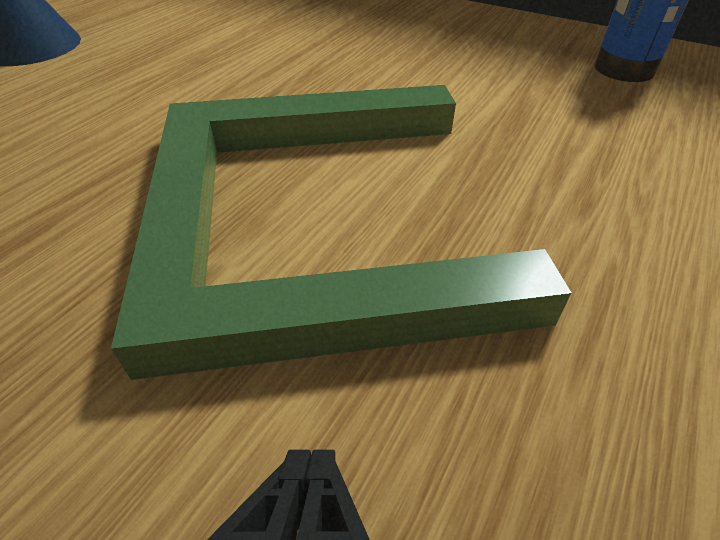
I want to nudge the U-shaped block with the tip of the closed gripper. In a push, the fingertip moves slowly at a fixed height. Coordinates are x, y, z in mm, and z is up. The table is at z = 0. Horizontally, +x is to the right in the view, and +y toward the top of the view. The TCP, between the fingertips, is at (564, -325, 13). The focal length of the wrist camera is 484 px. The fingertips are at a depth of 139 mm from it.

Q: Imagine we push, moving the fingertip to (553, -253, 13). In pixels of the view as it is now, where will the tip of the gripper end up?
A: (296, 286)

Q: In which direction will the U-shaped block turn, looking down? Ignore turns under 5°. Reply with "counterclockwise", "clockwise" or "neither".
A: neither

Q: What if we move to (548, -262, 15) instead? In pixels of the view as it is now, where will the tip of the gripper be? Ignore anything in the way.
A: (279, 301)

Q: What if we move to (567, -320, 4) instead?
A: (323, 466)

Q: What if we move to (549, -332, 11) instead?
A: (255, 500)

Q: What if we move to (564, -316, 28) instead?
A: (309, 419)

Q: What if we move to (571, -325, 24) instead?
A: (336, 456)
